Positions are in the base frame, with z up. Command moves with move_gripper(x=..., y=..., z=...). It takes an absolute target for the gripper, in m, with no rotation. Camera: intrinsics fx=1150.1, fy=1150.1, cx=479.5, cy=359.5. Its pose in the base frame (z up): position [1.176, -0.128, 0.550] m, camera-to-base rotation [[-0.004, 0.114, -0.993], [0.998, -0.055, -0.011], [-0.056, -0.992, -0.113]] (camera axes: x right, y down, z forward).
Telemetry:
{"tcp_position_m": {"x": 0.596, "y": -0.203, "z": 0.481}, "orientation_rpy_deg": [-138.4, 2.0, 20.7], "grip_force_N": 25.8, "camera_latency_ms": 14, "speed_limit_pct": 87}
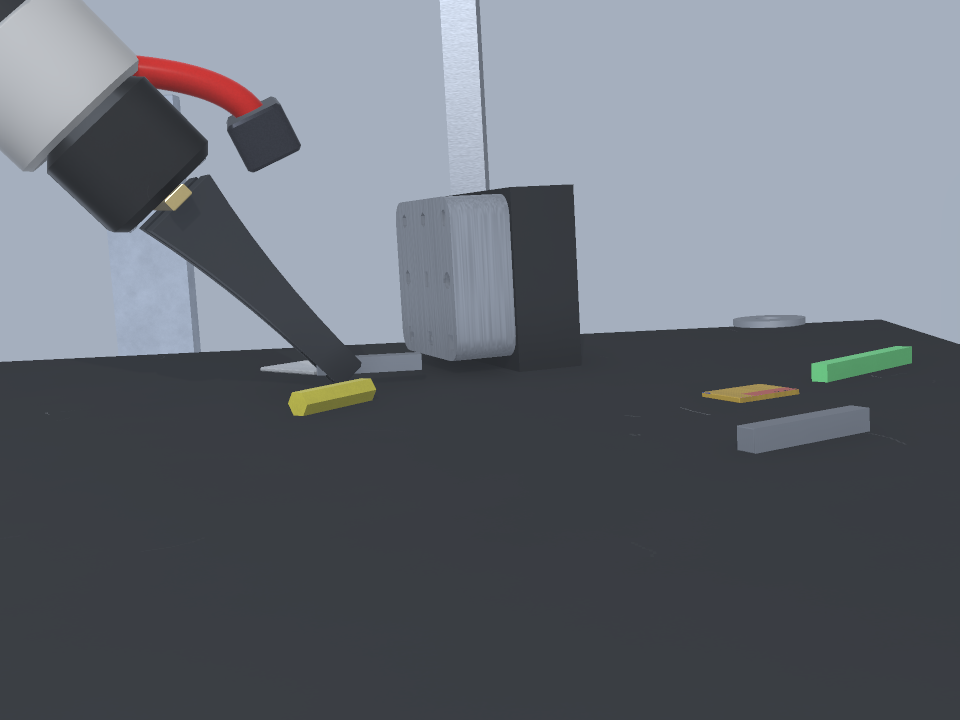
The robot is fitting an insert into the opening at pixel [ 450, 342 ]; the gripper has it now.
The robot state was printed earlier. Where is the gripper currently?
{"x": 0.596, "y": -0.203, "z": 0.481}
